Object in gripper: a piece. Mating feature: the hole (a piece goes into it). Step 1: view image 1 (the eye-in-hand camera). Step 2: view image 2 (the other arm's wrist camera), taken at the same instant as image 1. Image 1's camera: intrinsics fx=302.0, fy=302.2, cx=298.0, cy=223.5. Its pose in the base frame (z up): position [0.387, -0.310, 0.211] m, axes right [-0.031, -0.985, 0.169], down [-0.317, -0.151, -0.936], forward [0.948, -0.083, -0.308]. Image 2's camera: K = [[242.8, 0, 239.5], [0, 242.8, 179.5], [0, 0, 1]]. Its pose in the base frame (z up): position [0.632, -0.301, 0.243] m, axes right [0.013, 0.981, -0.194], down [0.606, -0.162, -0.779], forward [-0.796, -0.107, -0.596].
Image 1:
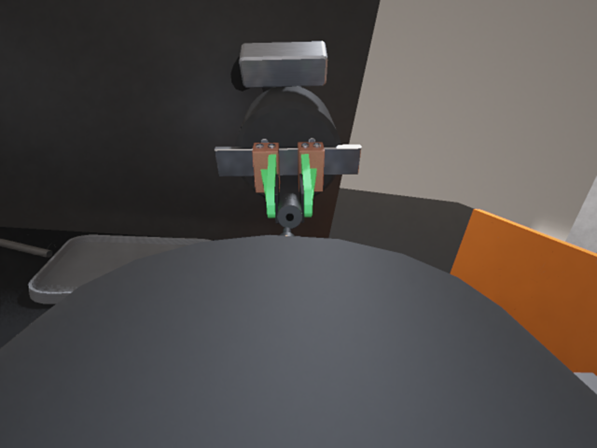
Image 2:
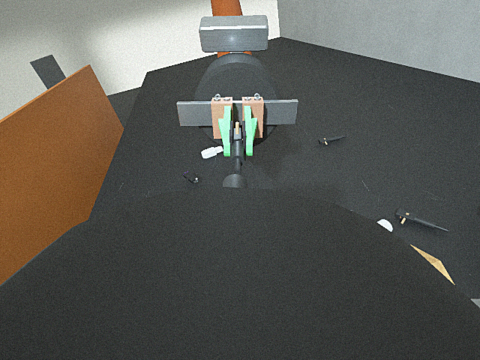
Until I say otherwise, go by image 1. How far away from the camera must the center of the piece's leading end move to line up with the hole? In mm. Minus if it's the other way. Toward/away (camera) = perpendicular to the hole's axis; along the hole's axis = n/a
-1.8
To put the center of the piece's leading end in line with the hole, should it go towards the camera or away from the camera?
Towards
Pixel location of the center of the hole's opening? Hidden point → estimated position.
(289, 217)
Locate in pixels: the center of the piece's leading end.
(286, 230)
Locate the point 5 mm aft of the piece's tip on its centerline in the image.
(286, 234)
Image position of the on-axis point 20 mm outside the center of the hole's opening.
(290, 232)
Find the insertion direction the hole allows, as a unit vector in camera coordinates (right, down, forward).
[-0.03, -0.35, 0.94]
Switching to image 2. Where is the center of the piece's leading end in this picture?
(237, 172)
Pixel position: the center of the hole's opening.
(235, 183)
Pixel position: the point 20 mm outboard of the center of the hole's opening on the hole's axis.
(235, 163)
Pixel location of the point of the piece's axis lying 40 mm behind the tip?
(237, 140)
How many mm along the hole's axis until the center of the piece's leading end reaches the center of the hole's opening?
13.7 mm
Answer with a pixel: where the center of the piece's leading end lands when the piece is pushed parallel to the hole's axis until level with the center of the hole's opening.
(238, 186)
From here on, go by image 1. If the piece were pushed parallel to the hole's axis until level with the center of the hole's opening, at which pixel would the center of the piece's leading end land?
(286, 220)
